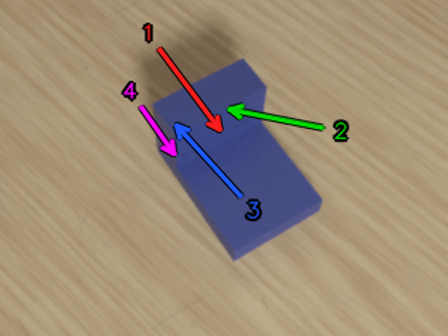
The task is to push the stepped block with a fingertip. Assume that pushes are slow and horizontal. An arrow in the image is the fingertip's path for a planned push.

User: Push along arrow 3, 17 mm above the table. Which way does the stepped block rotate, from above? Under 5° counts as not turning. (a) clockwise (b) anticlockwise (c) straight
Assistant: a
